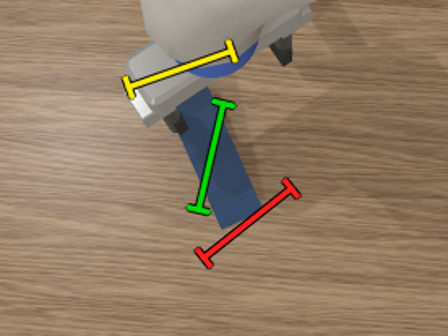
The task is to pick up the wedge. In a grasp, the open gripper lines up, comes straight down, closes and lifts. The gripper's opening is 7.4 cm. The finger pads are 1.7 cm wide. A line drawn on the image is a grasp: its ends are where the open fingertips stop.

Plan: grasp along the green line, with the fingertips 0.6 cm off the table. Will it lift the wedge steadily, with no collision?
No.
